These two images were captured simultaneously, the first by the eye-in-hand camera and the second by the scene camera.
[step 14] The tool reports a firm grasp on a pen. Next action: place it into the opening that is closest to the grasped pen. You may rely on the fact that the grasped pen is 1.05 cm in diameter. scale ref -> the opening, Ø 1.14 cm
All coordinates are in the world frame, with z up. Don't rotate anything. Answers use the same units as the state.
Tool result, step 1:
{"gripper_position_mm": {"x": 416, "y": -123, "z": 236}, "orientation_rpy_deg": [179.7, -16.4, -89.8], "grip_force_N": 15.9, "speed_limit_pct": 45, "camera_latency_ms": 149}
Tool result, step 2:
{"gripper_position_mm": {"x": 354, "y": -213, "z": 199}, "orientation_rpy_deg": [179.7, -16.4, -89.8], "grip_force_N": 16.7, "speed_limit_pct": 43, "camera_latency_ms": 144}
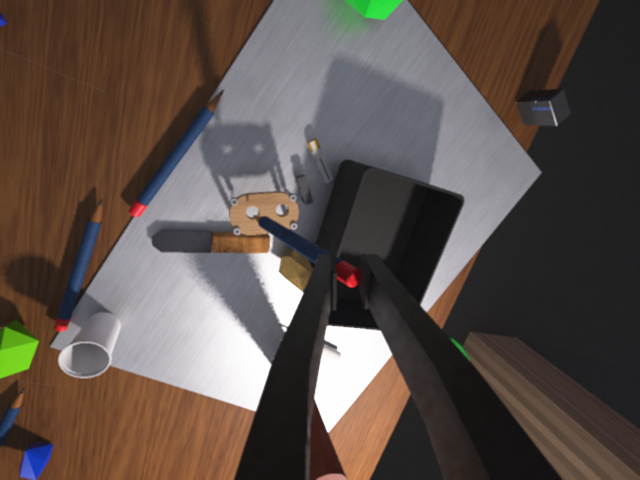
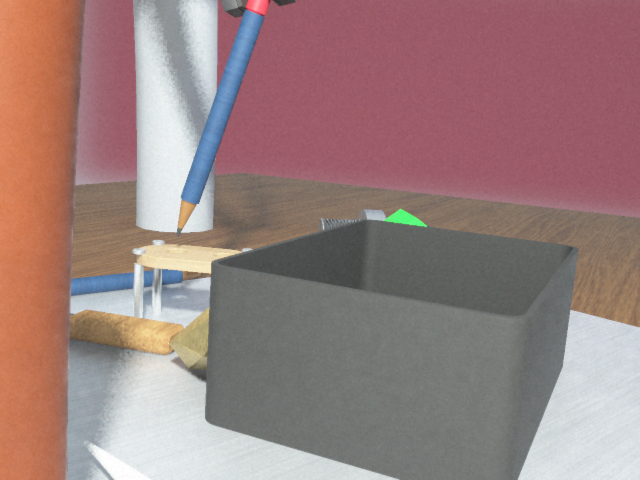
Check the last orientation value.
[179.7, -16.4, -89.8]
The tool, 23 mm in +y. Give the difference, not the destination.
{"x": 0, "y": 23, "z": 0}
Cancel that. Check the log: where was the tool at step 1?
{"x": 416, "y": -123, "z": 236}
